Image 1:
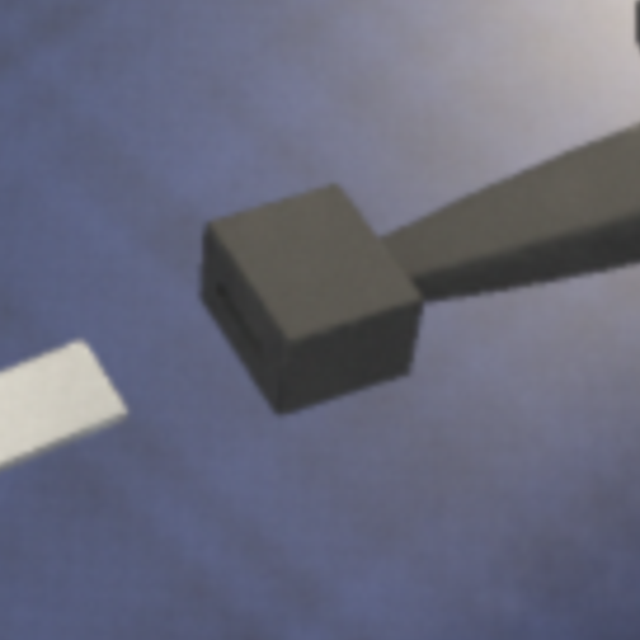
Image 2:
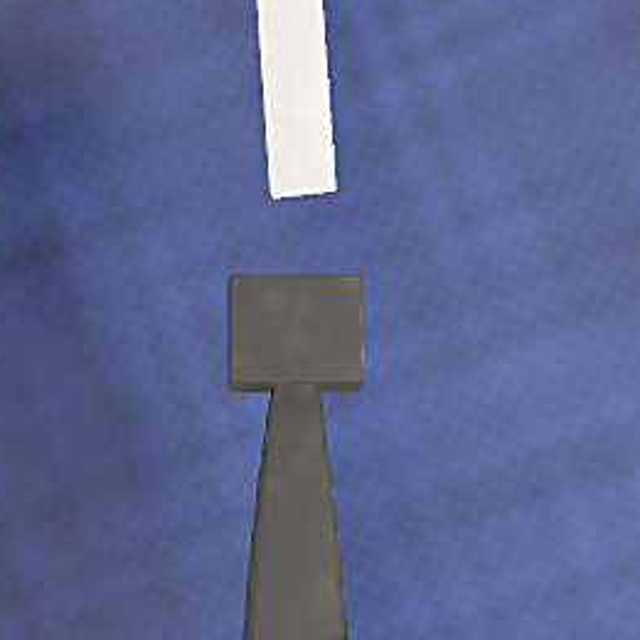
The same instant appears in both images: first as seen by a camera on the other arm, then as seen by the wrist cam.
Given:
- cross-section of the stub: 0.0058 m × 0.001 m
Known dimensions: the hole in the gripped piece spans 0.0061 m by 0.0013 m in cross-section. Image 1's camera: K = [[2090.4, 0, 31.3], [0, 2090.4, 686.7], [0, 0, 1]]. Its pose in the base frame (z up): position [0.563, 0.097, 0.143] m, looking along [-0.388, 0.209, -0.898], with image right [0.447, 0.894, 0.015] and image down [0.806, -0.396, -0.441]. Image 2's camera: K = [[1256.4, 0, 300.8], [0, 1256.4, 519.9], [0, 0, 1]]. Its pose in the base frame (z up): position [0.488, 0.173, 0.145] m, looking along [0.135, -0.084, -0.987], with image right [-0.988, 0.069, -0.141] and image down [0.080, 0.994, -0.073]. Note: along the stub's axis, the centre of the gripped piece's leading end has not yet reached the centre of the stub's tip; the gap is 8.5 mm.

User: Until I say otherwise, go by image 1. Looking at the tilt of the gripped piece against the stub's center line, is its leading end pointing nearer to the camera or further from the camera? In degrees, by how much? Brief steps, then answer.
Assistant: Leading end at (239, 320)
20 mm back along its center line: (528, 229)
If it were straight, that would be at (518, 205)
The difference has a component of 1.4 px nearer to the camera
At about 8.08 px/mm, that's 1.4 / 8.08 = 0.2 mm
Its rear end leans asin(0.2 / 20) = 1° that way, so its leading end points further from the camera
So: Further, 1°
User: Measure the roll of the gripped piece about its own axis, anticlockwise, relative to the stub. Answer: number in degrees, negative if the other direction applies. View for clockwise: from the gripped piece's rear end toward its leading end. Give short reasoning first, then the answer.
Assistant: Across its leading end, its midline runs from (199, 259) to (281, 384)
Matched to the stub, that would run from (200, 249) to (279, 393)
So it's rolled about 9° clockwise
So: -9
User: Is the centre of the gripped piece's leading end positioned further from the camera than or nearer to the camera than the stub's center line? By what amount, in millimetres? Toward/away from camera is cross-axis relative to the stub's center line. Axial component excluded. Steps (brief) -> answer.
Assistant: Image 1: leading end at (239, 320), stub at (105, 379)
Image 2: leading end at (295, 282), stub at (303, 193)
Let g be the gap along the axis, d the offset away from image 1's camera, and s the offset downward in image 1
s ≈ -0.2 mm
In image 1 it looks 8.8 mm out along the axis: 0.96 g - 0.3 d = 8.8
In image 2 it looks -1.2 mm across the axis (right is positive): 0.61 d - 0.8 s = -1.2
Solving: g = 8.5 mm, d = -2.2 mm
So: Nearer, 2.2 mm
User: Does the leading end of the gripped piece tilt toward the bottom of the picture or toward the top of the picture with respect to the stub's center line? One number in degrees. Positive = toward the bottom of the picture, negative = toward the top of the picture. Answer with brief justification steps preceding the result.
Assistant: Leading end at (239, 320)
20 mm back along its center line: (528, 229)
If it were straight, that would be at (518, 205)
The difference has a component of 26.3 px toward the bottom of the picture
At about 16.13 px/mm, that's 26.3 / 16.13 = 1.6 mm
Its rear end leans asin(1.6 / 20) = 5° that way, so its leading end points toward the top of the picture
So: -5
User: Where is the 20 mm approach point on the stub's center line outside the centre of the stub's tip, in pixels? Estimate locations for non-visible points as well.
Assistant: (388, 262)
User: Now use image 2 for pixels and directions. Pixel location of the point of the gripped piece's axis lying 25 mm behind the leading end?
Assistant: (295, 572)
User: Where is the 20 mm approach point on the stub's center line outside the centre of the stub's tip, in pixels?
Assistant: (319, 416)
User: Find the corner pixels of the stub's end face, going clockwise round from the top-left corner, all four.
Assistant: (270, 195), (335, 188), (336, 192), (272, 199)
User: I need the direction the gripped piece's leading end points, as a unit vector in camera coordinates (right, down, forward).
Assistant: [0.00, -1.00, 0.04]
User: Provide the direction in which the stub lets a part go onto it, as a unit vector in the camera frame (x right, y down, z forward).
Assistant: [-0.07, -0.99, 0.08]
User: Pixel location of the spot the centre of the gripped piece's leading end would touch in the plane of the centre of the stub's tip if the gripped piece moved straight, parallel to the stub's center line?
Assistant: (288, 187)
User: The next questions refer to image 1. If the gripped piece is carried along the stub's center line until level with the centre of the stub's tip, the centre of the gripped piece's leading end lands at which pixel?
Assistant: (114, 371)
